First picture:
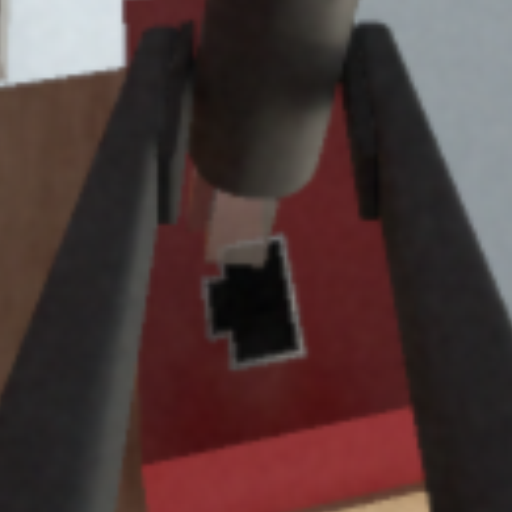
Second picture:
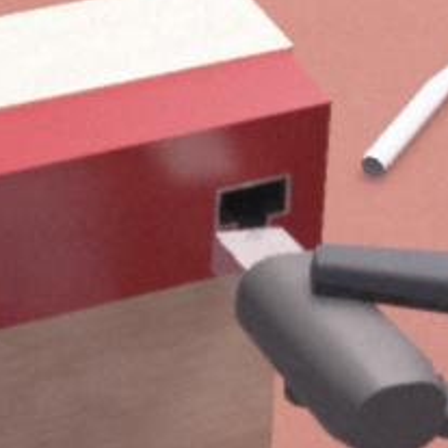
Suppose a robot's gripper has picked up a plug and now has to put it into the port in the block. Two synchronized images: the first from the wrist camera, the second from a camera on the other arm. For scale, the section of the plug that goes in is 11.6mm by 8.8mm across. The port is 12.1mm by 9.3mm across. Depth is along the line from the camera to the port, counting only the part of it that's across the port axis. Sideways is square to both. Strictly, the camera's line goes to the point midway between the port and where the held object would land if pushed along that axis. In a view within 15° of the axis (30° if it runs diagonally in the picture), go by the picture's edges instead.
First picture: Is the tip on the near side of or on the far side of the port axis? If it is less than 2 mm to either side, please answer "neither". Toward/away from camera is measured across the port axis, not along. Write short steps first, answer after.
The first picture: tip at [234, 213], port at [259, 298]
The second picture: tip at [245, 248], port at [252, 202]
Let g be the gap along the axis, d the offset away from the first picture's camera, and s the offset to the right in the first picture
s ≈ -2.6 mm
In the first picture it looks 8.2 mm out along the axis: 0.47 g + 0.88 d + 0.02 s = 8.2
In the second picture it looks 5.3 mm out along the axis: 0.69 g - 0.44 d - 0.58 s = 5.3
Solving: g = 8.6 mm, d = 4.8 mm
=> far side
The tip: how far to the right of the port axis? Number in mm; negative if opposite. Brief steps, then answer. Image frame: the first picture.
Tip at [234, 213], port at [259, 298]
Gap along the axis ≈ 8.6 mm
Pushed straight in, it lands at [236, 257]
Its miss has a component of 21.7 px left
Scale that way ≈ 8.44 px/mm
Offset = 21.7 / 8.44 = 2.6 mm
=> -2.6
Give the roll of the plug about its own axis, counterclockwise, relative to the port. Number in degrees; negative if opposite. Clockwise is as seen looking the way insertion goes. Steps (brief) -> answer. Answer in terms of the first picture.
Across its tip, its midline runs from [197, 210] to [271, 215]
Matched to the port, that would run from [197, 216] to [271, 210]
So it's rolled about 9° clockwise
=> -9
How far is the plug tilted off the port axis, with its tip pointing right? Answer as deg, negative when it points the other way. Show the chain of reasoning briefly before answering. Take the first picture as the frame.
Tip at [234, 213]
30 mm back along its center line: [272, 29]
If it were straight, that would be at [228, 32]
The difference has a component of 44.7 px right
At about 9.66 px/mm, that's 44.7 / 9.66 = 4.6 mm
Its rear end leans asin(4.6 / 30) = 9° that way, so its tip points left
=> -9
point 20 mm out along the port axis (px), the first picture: [257, 190]
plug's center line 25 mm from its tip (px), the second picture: [314, 324]
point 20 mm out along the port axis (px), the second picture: [305, 273]
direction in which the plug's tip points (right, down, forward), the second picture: [-0.29, -0.39, 0.87]
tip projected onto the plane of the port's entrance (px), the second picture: [224, 218]
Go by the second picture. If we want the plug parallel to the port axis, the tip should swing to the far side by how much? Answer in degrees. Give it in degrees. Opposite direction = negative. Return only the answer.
-8
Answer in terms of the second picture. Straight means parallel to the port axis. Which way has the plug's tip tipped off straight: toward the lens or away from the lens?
Away from the lens, by 8°.
